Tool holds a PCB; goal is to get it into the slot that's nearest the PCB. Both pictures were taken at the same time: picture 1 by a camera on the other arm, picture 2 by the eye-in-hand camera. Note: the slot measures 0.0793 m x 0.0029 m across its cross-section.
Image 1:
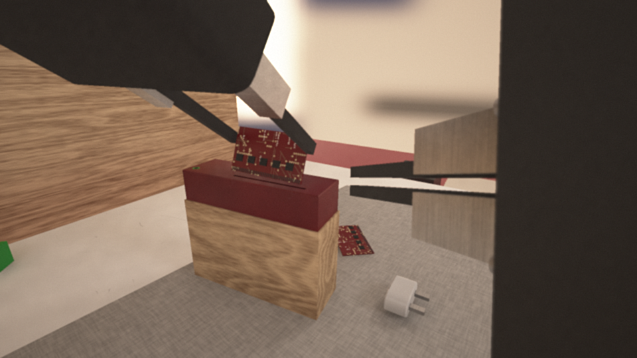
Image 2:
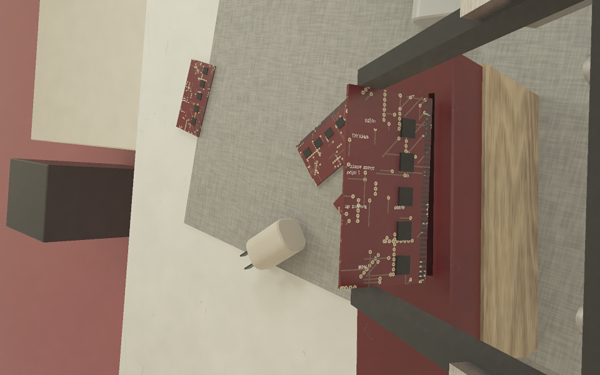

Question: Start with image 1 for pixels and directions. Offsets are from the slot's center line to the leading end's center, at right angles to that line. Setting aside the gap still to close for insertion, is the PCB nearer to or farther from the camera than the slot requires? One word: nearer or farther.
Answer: farther

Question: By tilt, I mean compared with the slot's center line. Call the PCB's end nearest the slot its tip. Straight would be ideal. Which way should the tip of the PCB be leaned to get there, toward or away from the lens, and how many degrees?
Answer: Away from the lens, 16°

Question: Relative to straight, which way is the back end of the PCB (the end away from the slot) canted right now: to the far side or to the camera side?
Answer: Far side

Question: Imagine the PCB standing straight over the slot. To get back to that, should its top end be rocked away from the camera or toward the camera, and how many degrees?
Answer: Toward the camera, 16 degrees.

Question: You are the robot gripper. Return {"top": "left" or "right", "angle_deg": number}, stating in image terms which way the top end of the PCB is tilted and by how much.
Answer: {"top": "right", "angle_deg": 13}

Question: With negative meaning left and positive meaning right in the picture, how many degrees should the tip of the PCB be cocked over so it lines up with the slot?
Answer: 13°

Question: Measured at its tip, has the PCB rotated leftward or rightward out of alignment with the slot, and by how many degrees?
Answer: Leftward, 13°

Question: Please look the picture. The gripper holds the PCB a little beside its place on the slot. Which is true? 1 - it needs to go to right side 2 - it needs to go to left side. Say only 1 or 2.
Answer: 1

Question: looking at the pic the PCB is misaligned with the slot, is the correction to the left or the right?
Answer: to the right

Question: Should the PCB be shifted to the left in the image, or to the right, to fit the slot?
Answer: It should be shifted to the right.
